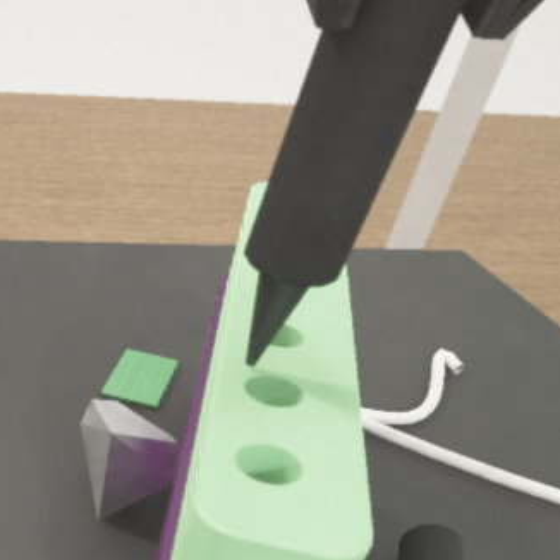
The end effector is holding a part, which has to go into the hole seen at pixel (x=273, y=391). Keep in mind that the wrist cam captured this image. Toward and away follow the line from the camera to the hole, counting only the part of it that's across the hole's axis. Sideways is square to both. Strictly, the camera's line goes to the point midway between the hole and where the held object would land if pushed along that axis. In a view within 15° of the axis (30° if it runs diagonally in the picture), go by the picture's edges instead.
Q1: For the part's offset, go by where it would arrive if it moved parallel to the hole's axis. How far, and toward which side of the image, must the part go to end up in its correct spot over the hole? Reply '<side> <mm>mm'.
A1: right 6.0mm
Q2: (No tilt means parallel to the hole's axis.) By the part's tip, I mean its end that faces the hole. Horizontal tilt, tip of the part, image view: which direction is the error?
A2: Left
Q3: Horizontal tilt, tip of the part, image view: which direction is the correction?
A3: Right
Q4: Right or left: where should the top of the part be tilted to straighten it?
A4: left
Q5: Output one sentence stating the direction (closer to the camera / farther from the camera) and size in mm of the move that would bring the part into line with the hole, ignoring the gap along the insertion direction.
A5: Move it 6.6 mm closer to the camera.
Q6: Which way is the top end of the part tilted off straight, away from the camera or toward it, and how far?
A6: Away from the camera, 2 degrees
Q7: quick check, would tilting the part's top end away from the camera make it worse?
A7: yes
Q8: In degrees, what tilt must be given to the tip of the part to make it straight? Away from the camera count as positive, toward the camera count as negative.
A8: +2°
